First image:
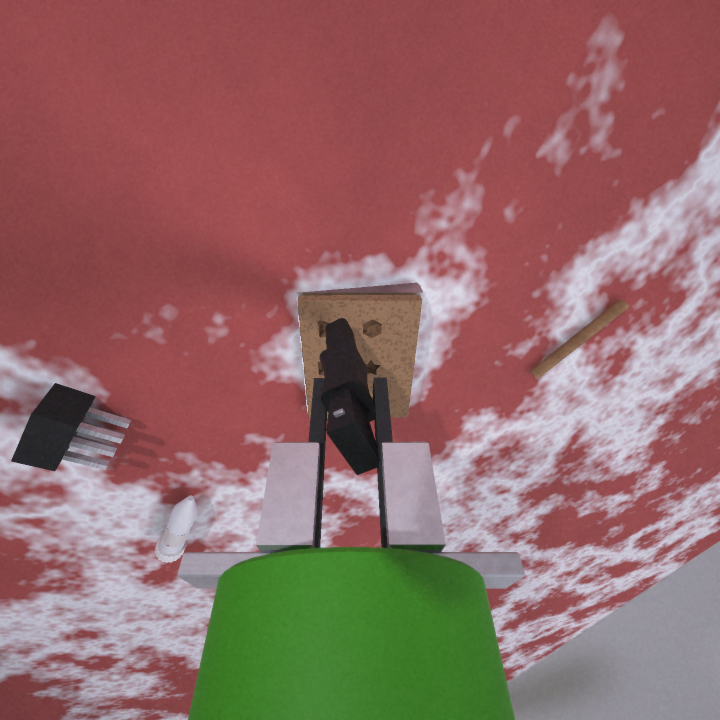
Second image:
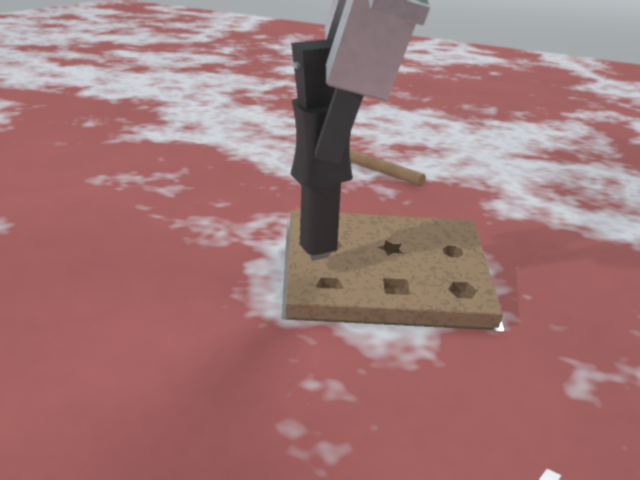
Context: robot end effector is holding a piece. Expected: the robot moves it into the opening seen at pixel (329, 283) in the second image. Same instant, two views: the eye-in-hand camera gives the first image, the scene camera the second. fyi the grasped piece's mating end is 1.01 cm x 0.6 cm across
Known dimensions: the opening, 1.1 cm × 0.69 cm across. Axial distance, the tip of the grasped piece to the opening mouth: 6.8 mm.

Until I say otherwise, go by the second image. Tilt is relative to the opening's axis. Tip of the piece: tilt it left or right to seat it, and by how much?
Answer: Left by 2°

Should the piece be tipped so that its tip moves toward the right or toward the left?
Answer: Its tip should move toward the left.

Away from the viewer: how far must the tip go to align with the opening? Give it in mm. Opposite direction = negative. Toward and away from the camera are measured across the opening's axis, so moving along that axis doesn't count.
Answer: -8

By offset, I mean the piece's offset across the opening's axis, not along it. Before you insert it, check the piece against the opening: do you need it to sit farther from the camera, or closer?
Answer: Closer

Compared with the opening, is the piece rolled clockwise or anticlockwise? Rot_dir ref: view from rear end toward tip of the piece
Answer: Anticlockwise

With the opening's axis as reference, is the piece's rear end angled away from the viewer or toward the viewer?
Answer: Away

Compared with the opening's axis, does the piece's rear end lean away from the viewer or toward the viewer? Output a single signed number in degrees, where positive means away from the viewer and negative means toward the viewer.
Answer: 5

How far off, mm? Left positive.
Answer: 6 mm
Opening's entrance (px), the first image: (324, 329)
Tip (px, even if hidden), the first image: (338, 326)
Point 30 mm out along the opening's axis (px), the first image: (321, 359)
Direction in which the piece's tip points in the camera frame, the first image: [-0.09, -0.54, 0.84]
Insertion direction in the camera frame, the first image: [0.00, -0.57, 0.82]
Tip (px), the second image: (318, 256)
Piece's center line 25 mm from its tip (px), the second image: (320, 201)
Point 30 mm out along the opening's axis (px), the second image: (335, 220)
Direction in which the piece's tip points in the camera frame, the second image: [-0.04, 0.87, 0.50]
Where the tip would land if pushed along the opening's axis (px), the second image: (316, 270)
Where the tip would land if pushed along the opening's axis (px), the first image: (339, 320)

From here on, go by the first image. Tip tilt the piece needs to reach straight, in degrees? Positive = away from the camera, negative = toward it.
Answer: -2°

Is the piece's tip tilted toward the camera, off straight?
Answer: No.
